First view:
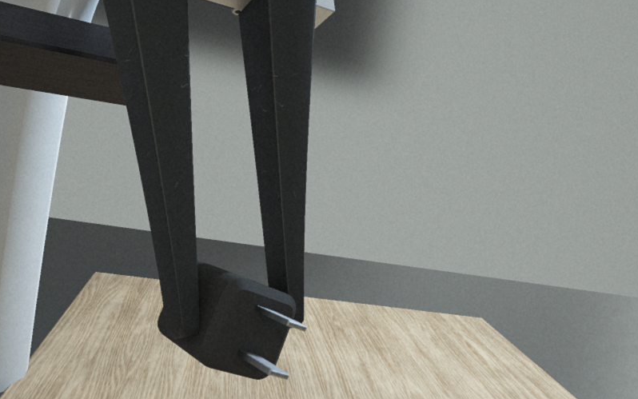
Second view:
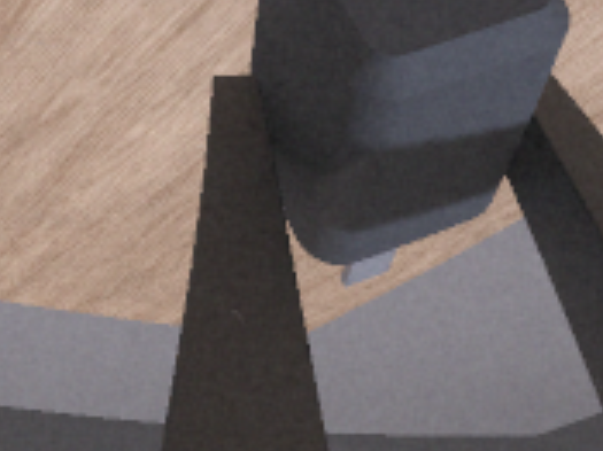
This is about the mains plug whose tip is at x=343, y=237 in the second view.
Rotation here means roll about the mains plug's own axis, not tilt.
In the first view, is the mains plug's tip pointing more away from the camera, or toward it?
toward
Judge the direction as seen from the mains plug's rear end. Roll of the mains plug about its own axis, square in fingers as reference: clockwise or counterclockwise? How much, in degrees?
counterclockwise, 19 degrees
